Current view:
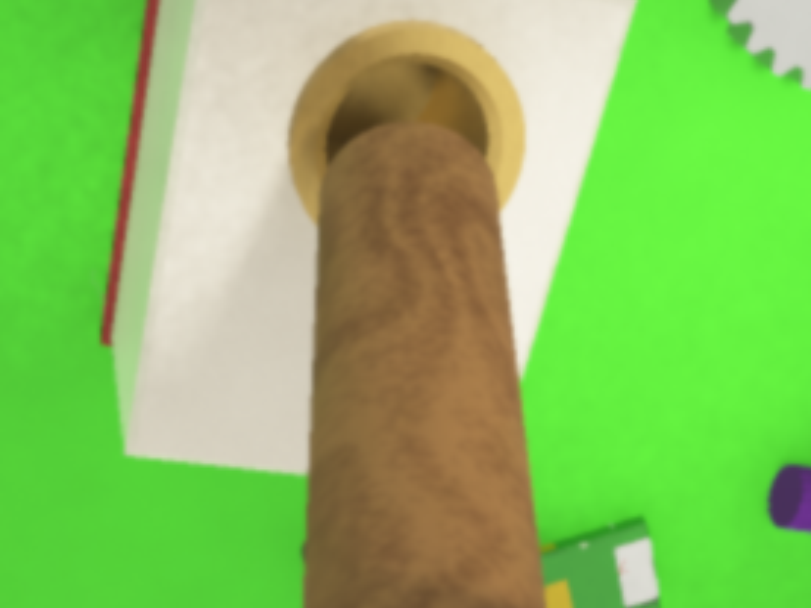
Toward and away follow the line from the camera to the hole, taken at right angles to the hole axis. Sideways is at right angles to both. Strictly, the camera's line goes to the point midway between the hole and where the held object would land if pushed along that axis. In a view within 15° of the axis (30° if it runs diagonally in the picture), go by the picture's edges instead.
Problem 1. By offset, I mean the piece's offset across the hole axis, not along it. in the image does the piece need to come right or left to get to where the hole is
right

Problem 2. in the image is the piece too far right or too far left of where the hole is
too far left

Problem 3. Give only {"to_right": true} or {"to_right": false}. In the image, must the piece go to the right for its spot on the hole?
{"to_right": true}

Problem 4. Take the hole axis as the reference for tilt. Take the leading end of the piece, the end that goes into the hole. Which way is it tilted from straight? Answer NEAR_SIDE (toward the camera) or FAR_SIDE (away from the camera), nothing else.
NEAR_SIDE

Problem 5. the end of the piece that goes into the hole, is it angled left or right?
right

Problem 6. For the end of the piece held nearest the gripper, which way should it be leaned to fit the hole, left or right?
right

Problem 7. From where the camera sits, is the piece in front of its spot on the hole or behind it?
in front
